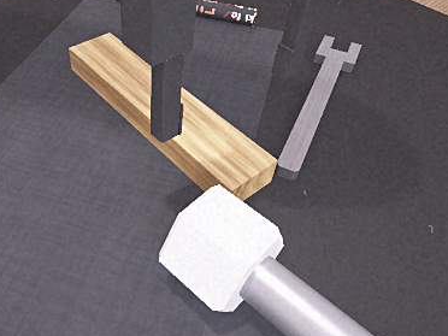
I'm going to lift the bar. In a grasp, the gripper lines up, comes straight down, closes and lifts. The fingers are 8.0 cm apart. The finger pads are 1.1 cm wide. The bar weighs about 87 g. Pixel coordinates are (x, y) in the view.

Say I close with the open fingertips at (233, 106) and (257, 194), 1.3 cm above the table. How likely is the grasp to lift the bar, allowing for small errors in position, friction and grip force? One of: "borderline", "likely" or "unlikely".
unlikely
